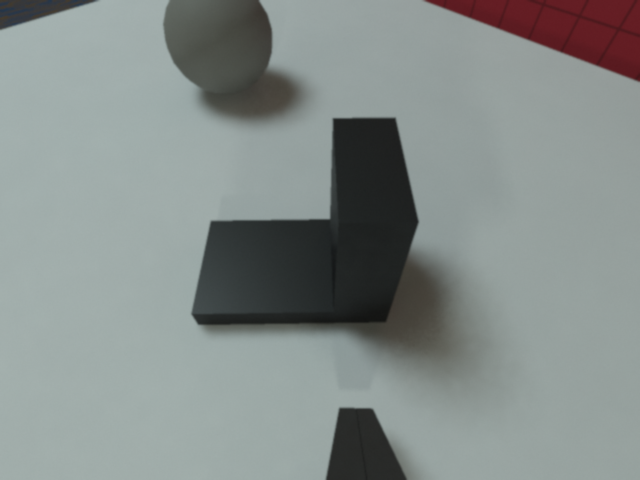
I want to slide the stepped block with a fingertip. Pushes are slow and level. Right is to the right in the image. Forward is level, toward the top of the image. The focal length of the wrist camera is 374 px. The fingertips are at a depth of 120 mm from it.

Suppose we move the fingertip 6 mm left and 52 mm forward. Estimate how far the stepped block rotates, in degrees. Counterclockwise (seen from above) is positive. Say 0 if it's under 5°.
0

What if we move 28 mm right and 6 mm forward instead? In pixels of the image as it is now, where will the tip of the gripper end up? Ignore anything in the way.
(438, 402)
